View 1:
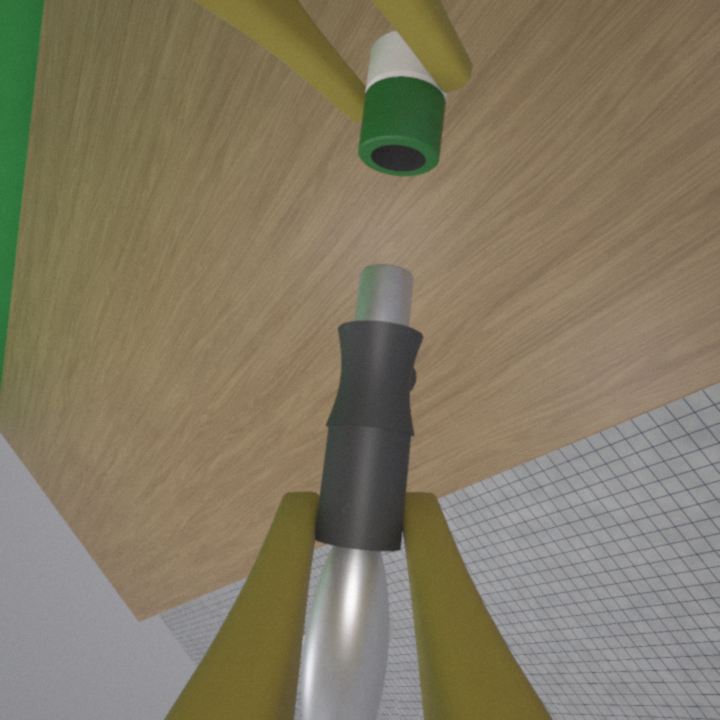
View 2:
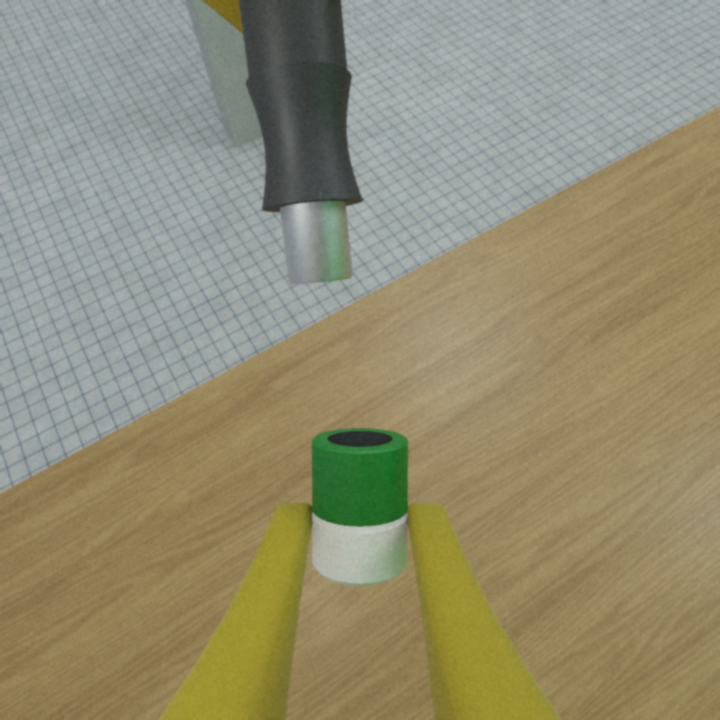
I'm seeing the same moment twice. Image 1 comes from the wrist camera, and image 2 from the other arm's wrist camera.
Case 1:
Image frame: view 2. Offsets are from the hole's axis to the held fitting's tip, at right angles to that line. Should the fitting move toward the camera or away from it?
away
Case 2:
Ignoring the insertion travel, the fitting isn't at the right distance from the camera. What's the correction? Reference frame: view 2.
Move it farther from the camera.
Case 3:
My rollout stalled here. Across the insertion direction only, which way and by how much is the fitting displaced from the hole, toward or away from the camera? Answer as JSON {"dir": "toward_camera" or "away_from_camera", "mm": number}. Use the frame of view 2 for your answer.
{"dir": "toward_camera", "mm": 7}
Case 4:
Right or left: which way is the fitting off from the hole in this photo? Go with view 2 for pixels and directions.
It's off to the left.
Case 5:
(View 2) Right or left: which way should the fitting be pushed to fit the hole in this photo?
It should be pushed to the right.
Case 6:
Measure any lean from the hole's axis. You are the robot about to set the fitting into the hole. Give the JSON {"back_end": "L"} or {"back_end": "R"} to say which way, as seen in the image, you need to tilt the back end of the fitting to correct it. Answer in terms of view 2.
{"back_end": "R"}
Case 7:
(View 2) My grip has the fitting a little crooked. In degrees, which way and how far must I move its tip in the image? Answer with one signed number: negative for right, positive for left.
6°
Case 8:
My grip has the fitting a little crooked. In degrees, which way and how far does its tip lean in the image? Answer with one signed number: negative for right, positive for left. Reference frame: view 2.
-6°
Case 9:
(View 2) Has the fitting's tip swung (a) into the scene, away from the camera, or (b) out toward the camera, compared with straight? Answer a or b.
a
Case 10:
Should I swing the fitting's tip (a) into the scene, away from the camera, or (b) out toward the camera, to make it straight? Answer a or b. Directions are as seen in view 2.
b
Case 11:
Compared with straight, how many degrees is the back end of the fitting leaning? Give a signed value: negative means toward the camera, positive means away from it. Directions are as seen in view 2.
-6°
